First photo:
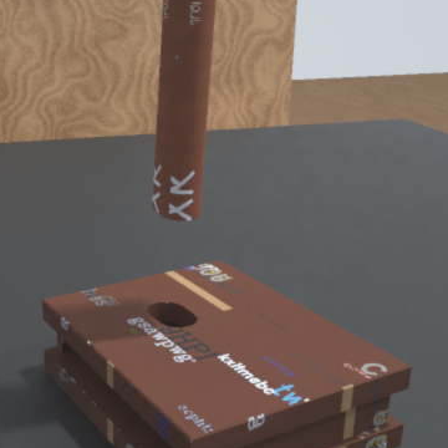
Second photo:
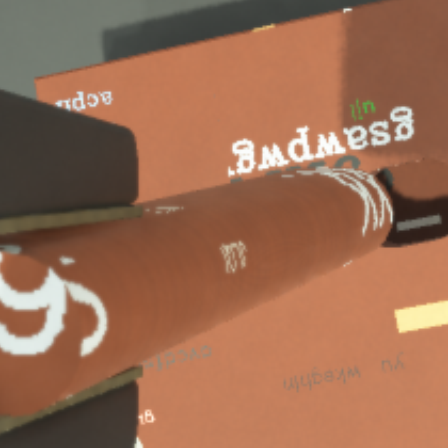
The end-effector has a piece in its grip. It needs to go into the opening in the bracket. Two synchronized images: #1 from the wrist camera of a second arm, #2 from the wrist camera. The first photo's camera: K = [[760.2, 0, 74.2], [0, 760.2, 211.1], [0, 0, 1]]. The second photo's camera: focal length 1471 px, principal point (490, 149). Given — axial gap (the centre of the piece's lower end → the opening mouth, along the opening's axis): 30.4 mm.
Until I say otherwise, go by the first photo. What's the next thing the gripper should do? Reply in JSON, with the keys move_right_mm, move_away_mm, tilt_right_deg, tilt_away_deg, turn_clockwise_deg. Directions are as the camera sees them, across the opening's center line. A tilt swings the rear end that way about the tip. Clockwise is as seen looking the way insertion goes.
{"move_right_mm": -0.3, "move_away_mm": 2.8, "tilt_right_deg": -2, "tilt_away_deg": 0, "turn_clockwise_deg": -11}
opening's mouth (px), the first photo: (171, 314)
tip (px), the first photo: (175, 210)
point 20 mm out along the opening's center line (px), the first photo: (173, 245)
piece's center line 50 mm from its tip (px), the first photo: (188, 7)
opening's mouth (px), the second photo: (409, 203)
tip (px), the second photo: (327, 212)
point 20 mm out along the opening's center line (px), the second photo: (373, 213)
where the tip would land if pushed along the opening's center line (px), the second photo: (389, 197)
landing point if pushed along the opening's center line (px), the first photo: (173, 319)

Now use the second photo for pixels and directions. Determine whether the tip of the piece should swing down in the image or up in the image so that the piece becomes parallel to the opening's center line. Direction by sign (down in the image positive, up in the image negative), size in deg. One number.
1.8

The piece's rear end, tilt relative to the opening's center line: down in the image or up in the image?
down

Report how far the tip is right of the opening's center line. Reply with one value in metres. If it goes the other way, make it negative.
-0.003
